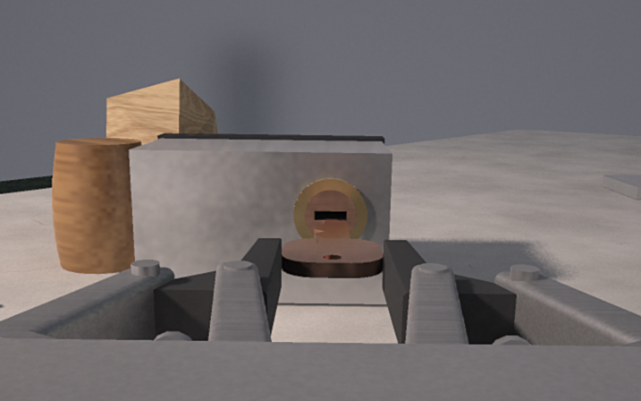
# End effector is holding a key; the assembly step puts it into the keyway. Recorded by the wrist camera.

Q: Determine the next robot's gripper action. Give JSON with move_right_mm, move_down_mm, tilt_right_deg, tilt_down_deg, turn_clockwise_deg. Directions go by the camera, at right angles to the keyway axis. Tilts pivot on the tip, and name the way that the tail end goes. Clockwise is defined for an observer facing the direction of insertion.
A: {"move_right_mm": 0.0, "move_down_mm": -0.2, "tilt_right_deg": 0, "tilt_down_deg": 0, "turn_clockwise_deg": 0}
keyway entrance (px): [330, 215]
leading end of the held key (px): [330, 223]
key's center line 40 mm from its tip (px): [332, 262]
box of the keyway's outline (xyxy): [314, 210, 346, 220]

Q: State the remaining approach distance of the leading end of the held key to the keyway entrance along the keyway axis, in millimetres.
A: Can't tell exactly from nearly end-on: roughly 0 to 20 mm. A look from the side would settle it.
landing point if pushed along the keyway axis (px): [330, 216]
